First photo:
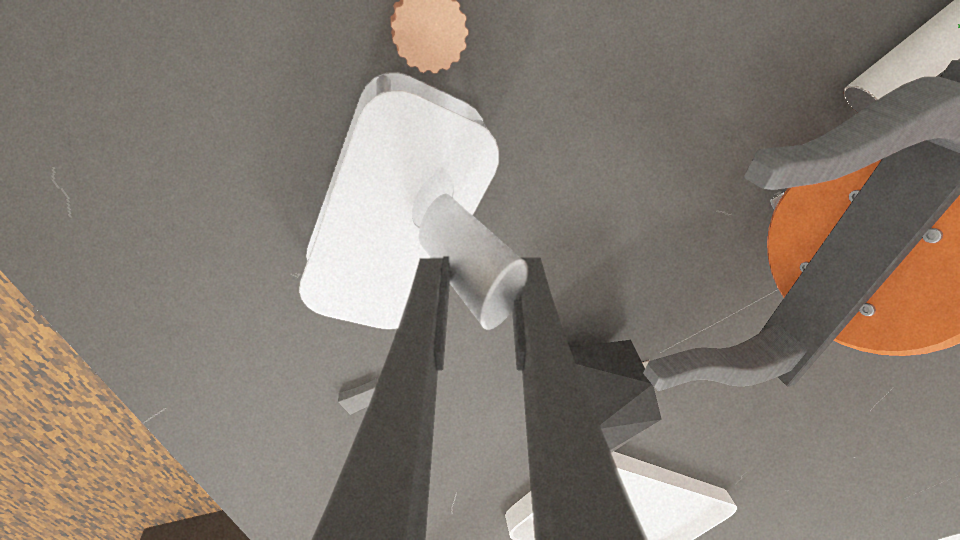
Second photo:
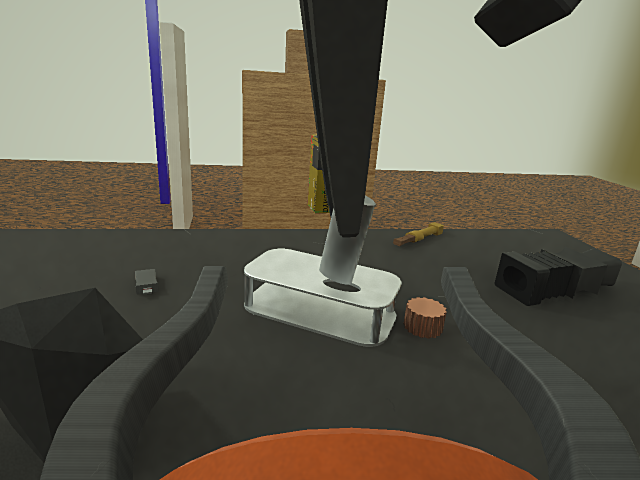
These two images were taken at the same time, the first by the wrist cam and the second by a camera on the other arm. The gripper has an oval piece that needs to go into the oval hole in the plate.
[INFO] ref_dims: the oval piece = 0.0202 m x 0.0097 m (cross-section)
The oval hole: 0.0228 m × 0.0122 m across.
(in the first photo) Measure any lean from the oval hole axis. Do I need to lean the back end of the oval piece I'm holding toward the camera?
No.
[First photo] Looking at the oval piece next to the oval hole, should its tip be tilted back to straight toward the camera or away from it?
Its tip should be tilted back toward the camera.
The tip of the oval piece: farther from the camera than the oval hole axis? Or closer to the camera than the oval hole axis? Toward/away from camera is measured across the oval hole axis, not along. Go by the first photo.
Farther
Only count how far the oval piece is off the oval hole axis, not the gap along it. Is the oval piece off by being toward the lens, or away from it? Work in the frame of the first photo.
Away from the lens, 4.2 mm.
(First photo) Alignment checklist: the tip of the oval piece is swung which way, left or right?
left
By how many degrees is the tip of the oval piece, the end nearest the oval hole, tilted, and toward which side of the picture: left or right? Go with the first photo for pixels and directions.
14.3° to the left
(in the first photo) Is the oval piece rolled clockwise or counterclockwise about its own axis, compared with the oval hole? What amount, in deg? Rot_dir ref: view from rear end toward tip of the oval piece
2.4 deg clockwise
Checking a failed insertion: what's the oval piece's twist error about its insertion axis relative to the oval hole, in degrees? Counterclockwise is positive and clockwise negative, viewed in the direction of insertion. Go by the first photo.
-2.4°
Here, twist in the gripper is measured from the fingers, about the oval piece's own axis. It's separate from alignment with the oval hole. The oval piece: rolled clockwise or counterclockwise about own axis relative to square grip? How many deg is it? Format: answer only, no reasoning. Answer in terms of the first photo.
27.7 deg clockwise
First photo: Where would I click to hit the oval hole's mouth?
[432, 201]
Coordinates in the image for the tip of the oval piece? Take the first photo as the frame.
[435, 220]
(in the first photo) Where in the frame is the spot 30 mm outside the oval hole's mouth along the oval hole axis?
[443, 249]
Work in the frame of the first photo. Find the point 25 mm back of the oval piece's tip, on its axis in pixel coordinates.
[463, 251]
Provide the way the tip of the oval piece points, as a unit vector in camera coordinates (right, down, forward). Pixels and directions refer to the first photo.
[-0.41, -0.45, 0.79]
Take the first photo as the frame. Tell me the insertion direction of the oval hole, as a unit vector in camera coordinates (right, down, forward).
[-0.19, -0.58, 0.79]
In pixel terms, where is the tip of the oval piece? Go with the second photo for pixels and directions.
[335, 276]
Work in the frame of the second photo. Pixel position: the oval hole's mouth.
[341, 285]
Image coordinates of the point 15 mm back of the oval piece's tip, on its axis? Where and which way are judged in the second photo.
[340, 255]
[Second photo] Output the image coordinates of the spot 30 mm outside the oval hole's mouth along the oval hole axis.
[346, 235]
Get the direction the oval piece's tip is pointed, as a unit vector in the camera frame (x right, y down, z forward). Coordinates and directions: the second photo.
[-0.18, 0.81, 0.56]
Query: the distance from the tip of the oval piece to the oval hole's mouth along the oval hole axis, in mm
5.4
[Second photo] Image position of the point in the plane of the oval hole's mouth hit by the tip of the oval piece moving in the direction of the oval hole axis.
[334, 285]
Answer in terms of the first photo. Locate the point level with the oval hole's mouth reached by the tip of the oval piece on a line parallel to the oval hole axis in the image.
[433, 212]
